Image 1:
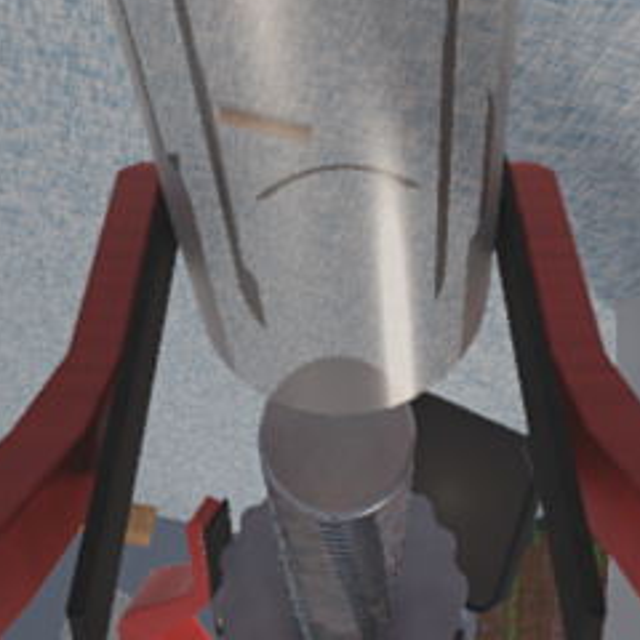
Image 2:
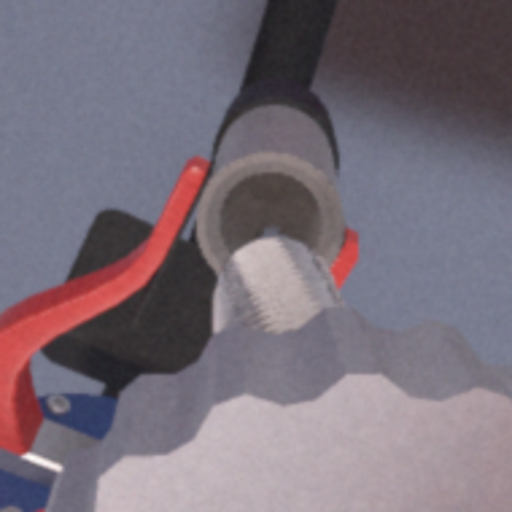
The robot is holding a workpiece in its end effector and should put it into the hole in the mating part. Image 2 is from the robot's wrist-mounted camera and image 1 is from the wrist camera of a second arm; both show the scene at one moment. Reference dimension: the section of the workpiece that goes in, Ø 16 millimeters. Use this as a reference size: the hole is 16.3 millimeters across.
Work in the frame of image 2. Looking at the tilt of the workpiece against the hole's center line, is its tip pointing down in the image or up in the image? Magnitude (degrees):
down, 2.4°
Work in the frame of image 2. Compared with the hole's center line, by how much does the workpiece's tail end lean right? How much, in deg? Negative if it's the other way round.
4.0
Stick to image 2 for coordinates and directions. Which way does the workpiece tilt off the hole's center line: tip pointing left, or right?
left
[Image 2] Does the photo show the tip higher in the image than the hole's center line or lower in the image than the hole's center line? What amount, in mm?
lower, 2.0 mm
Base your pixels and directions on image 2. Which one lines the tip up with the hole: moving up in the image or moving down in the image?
up
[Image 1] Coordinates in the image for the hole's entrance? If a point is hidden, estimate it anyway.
[342, 269]
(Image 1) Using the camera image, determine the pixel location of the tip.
[336, 430]
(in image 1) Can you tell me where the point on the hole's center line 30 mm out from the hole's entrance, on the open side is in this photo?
[356, 427]
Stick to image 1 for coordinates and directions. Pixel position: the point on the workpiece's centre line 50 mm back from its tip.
[339, 558]
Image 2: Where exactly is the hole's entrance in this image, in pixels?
[270, 226]
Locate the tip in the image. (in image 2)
[274, 293]
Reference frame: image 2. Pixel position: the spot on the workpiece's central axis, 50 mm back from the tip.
[306, 451]
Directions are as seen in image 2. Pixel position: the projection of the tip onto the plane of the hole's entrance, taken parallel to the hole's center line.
[277, 238]
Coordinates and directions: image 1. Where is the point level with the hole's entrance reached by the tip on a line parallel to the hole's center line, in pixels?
[318, 284]
